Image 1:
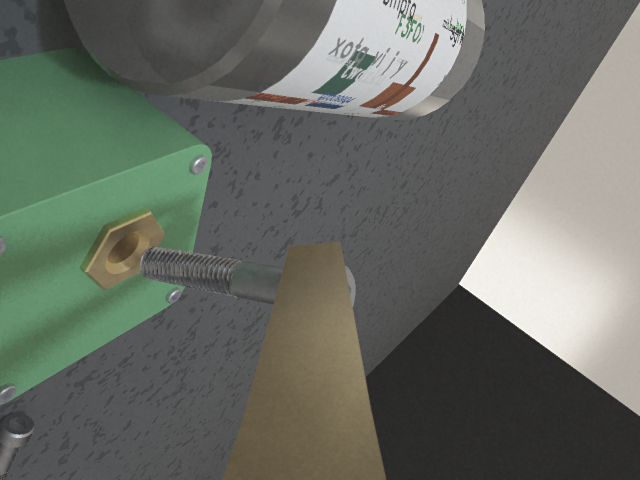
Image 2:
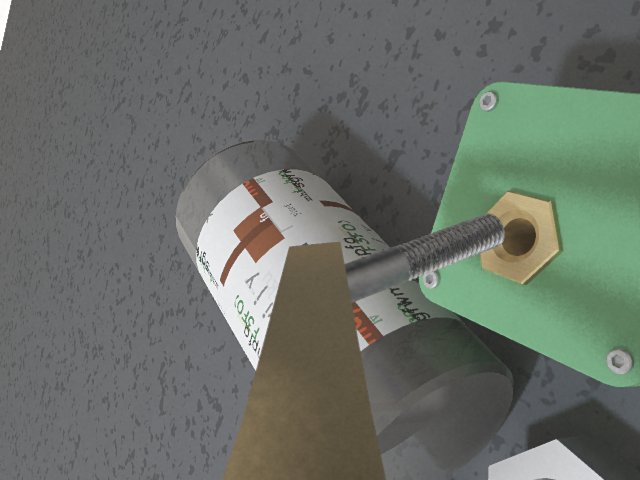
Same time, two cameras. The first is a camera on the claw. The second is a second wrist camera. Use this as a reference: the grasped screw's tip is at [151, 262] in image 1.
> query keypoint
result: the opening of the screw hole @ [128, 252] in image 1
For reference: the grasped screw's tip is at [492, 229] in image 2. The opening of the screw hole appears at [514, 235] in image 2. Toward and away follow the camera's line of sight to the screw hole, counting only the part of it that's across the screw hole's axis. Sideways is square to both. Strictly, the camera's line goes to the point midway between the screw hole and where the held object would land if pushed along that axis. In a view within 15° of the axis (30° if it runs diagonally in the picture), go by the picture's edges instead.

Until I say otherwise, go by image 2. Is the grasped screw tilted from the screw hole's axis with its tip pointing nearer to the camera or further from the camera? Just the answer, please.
Nearer

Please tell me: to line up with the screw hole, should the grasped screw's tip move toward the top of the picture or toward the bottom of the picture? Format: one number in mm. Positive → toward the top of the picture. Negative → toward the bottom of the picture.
-0.1

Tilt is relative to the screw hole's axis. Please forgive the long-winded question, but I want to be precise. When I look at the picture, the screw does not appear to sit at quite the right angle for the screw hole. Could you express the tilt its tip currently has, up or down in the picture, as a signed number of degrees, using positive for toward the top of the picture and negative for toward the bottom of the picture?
+27.4°

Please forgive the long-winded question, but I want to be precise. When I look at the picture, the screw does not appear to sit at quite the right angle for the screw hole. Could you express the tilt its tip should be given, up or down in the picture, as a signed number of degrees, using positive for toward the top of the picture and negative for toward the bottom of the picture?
-27.4°

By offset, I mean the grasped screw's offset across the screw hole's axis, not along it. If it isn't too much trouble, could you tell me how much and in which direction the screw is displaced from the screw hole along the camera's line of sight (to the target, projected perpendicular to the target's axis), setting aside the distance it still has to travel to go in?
2.2 mm away from the camera

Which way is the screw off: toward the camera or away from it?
Away from the camera, 2.2 mm.
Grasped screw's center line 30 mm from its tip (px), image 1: [257, 282]
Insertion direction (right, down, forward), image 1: [-0.75, -0.58, 0.32]
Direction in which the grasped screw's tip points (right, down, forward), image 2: [0.87, -0.29, 0.41]
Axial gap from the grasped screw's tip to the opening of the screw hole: 5.4 mm
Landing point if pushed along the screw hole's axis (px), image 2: [505, 233]
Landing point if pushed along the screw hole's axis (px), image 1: [136, 248]

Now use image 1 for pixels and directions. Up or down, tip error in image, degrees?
Down 22.1°

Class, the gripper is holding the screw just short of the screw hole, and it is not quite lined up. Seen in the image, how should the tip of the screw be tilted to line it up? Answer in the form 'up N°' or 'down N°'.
up 22.1°

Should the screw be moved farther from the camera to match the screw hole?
No

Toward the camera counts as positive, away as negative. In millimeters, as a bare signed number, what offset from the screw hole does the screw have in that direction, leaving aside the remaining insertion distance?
-1.3
